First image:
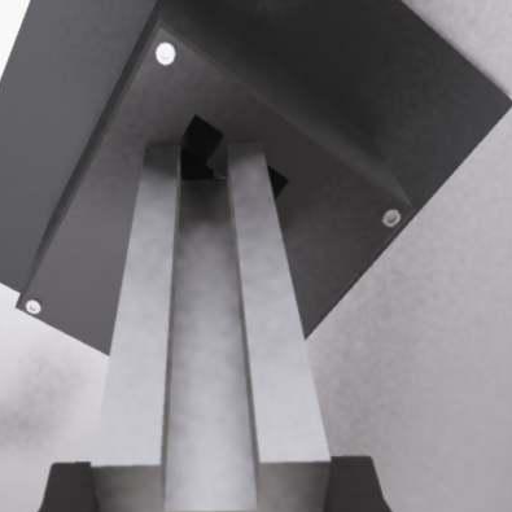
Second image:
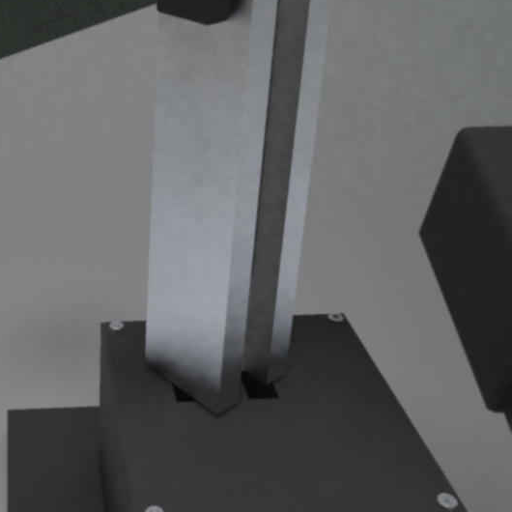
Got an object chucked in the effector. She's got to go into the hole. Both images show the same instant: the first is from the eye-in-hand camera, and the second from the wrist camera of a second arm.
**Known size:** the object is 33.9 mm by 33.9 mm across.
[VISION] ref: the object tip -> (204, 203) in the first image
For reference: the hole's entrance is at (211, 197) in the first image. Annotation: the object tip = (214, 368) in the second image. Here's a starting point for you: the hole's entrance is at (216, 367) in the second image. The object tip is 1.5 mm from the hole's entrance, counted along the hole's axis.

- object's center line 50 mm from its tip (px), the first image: (206, 279)
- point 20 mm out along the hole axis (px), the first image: (212, 224)
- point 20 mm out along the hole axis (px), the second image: (220, 319)
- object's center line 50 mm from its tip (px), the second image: (224, 242)
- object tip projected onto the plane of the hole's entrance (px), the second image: (214, 371)
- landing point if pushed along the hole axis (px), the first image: (204, 201)
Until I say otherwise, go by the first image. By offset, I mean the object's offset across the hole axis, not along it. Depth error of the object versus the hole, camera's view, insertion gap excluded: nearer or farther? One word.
farther
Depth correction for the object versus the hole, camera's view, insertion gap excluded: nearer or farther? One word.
nearer
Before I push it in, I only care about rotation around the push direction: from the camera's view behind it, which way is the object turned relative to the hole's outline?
Counterclockwise
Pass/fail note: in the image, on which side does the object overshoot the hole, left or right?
Left
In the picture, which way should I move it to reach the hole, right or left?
right
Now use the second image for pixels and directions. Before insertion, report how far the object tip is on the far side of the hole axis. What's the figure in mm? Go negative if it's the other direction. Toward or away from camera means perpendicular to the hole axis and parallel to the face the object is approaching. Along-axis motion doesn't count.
-2.3
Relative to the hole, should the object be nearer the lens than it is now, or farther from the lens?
Farther
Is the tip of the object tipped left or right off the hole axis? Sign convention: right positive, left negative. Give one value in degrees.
0
